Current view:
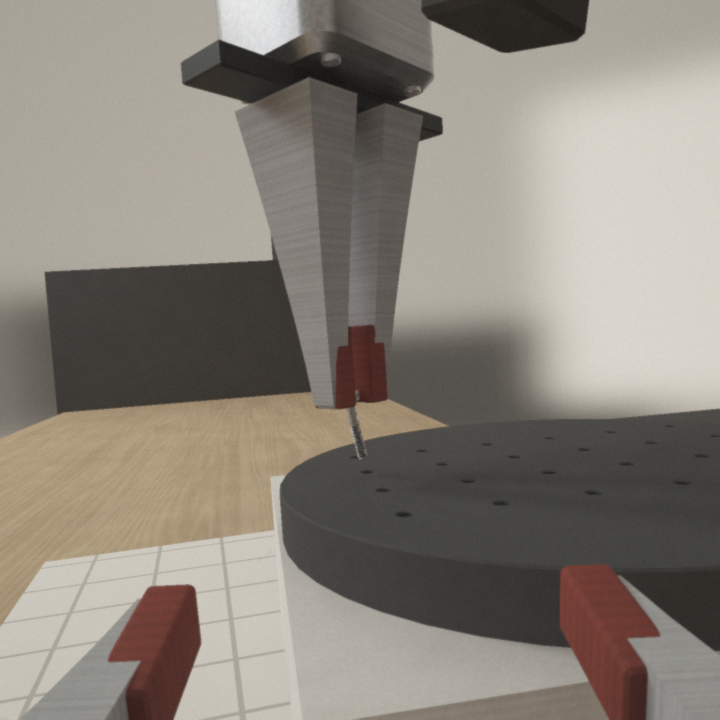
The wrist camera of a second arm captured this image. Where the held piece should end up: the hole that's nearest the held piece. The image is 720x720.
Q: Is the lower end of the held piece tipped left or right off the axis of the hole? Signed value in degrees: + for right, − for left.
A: 10.1
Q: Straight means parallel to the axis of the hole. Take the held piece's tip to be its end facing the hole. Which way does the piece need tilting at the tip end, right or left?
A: Left
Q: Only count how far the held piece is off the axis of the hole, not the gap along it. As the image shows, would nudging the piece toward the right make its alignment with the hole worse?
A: No
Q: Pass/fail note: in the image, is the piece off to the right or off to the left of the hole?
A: Off to the left
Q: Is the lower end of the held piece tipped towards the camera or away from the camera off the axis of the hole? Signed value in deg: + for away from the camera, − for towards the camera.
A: 8.1
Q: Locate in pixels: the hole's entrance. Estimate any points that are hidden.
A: [368, 471]
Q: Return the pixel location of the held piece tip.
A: [363, 457]
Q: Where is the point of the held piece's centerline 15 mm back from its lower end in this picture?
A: [351, 410]
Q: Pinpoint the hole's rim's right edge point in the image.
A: [374, 471]
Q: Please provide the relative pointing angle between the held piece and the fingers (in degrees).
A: 12.9°
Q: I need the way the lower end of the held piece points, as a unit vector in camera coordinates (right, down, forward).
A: [0.24, 0.95, 0.18]
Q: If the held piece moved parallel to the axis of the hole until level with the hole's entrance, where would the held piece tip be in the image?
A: [364, 474]
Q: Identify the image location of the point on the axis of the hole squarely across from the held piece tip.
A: [367, 454]
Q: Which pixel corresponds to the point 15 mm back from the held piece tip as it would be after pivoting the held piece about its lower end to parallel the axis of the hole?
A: [359, 407]
